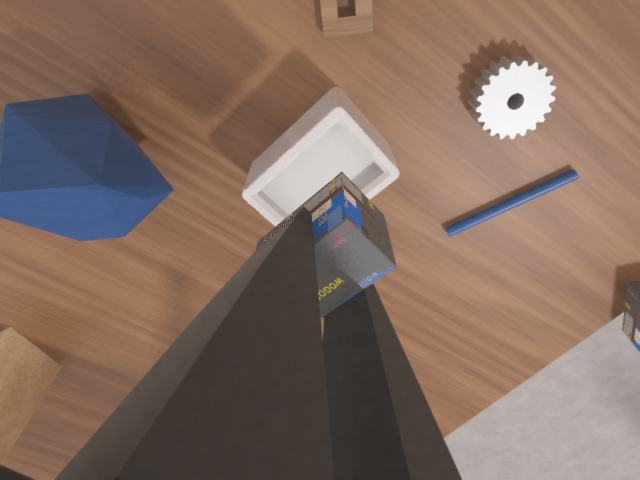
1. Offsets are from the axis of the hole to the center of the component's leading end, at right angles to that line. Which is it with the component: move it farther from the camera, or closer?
Move it farther from the camera, 3.7 mm.
